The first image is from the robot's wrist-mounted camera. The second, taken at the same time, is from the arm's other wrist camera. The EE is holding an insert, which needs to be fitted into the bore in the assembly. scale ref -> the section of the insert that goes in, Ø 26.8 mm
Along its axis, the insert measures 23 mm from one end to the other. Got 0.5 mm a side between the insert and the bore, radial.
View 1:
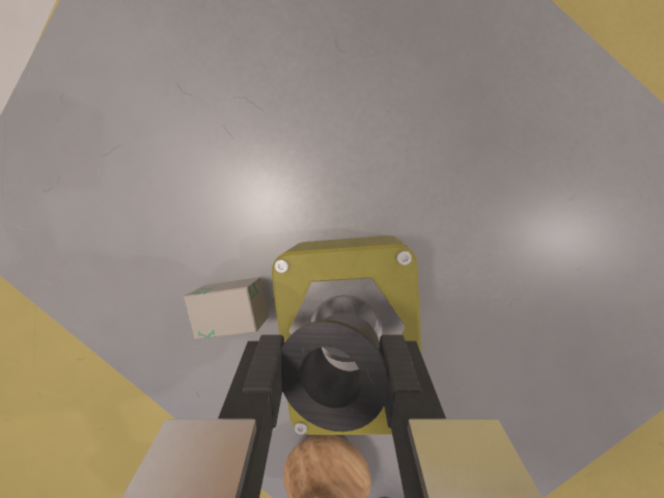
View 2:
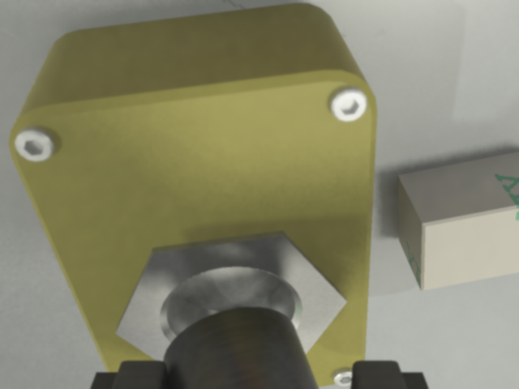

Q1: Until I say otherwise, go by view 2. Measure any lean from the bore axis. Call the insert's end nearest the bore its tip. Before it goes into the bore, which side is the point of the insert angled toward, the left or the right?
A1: It's angled toward the left.
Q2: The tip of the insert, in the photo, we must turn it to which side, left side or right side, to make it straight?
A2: right
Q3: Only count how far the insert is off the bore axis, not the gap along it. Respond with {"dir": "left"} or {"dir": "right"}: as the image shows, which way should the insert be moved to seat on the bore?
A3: {"dir": "right"}
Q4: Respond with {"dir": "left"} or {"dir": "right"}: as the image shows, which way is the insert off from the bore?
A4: {"dir": "left"}
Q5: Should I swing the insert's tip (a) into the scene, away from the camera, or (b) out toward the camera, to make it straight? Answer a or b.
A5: a
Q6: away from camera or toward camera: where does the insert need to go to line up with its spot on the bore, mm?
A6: away from camera, 2 mm
